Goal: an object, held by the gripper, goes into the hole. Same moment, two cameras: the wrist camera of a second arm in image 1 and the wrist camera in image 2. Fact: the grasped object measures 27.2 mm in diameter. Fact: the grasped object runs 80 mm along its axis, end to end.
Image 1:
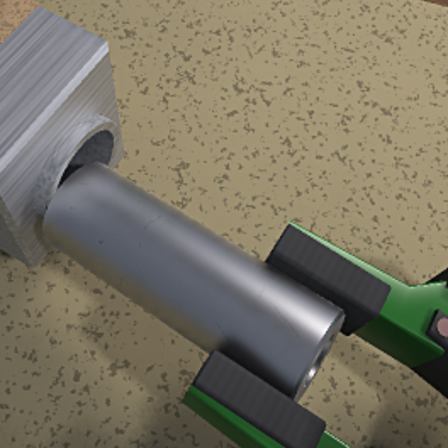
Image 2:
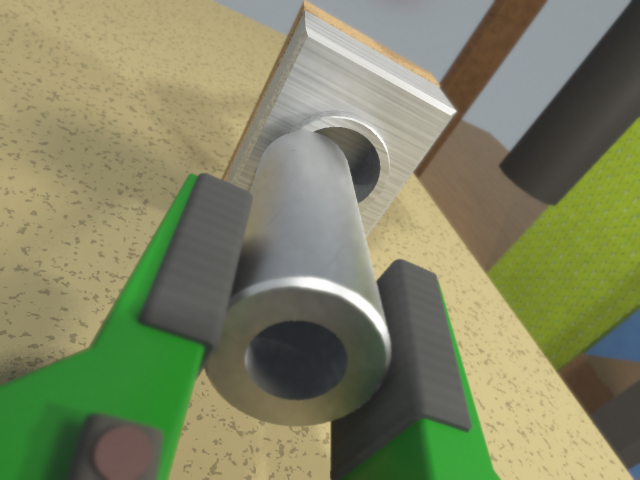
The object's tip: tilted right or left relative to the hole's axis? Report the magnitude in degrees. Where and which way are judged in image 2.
0°
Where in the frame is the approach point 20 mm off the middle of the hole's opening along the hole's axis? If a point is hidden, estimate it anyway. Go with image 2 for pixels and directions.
(338,206)
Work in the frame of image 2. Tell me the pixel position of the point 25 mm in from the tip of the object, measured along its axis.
(302,210)
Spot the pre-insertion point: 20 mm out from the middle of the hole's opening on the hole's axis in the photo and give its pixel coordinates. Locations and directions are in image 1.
(143,205)
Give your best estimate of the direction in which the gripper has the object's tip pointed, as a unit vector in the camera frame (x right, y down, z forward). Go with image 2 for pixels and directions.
[-0.02, -0.45, 0.89]
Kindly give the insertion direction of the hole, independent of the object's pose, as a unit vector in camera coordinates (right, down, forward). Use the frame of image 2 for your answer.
[-0.03, -0.58, 0.81]
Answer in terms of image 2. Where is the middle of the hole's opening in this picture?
(333,171)
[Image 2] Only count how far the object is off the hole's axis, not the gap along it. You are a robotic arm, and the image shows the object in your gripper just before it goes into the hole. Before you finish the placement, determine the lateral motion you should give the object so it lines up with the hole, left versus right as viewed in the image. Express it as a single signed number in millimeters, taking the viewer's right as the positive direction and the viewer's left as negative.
+9.0 mm
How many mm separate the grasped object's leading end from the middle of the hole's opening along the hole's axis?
2.3 mm
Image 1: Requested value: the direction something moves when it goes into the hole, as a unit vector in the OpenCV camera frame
[-0.87, -0.46, 0.20]
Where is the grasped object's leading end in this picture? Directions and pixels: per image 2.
(303,177)
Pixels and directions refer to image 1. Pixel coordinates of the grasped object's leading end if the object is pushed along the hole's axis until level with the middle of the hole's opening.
(71,200)
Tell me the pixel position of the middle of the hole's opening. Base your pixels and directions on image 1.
(85,172)
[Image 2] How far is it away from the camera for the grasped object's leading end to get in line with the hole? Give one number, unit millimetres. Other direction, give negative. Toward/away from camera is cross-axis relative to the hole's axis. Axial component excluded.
-0.2
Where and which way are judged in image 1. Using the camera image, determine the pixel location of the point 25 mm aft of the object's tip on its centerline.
(145,247)
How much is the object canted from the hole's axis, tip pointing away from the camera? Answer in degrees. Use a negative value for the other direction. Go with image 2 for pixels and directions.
+9
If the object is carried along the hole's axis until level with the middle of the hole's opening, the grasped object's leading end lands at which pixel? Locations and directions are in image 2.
(303,173)
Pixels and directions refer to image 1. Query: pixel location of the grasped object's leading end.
(78,203)
